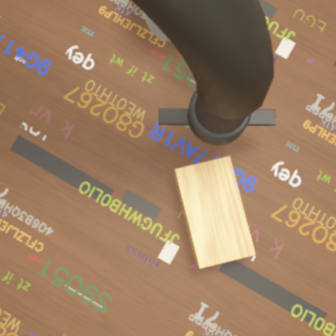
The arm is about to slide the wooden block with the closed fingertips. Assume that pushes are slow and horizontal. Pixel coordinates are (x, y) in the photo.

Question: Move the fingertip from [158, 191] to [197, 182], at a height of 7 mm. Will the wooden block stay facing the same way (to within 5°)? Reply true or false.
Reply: false
